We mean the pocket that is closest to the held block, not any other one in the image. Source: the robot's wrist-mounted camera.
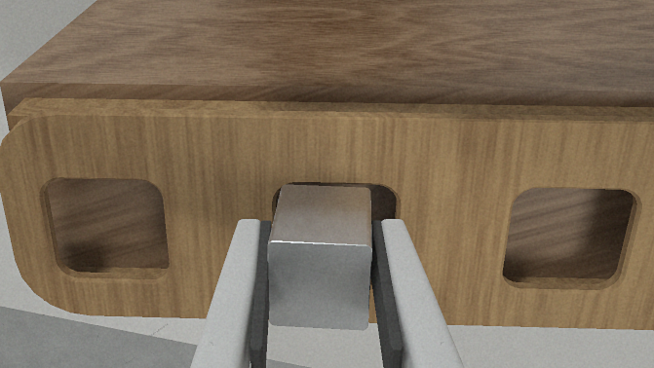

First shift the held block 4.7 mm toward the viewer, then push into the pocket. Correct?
No. That move goes the wrong way. Swing the held block's rear end 2° to the right and 2° away from the viewer, pivoting on its leading end. Move the held block 4.7 mm away from the viewer. Then push it straight in.

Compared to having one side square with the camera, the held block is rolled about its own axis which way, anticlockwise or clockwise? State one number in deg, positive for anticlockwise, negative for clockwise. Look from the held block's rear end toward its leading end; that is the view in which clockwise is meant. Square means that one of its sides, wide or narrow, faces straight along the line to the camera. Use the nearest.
4

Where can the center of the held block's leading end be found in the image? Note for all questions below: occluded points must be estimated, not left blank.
(325,224)

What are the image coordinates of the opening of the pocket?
(335,237)

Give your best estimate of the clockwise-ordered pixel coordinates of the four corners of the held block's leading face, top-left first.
(280,183), (371,187), (367,264), (281,260)

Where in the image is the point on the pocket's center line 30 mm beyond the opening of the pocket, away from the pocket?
(336,331)

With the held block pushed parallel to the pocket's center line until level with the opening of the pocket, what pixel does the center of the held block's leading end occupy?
(325,218)

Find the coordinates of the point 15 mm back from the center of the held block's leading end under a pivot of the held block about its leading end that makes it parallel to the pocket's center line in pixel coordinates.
(324,267)
